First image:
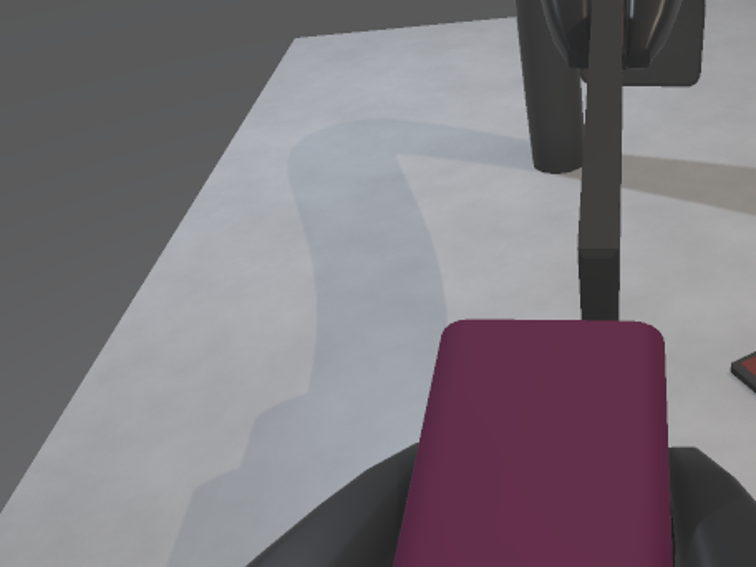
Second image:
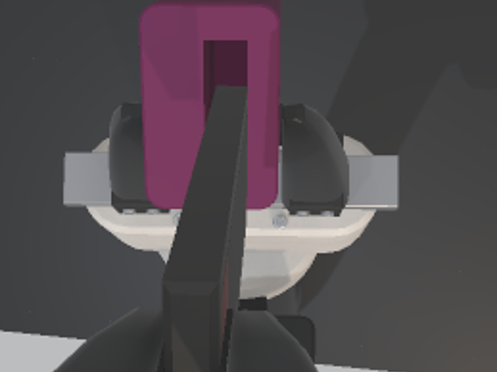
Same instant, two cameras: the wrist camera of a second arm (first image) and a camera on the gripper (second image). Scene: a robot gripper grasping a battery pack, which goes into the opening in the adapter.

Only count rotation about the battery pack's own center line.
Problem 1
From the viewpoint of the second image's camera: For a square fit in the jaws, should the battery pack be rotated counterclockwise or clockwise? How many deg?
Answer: 0°
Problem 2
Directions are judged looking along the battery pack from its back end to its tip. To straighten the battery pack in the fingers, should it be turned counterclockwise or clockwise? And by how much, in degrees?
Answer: 0°
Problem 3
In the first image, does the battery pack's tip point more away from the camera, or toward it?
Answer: toward
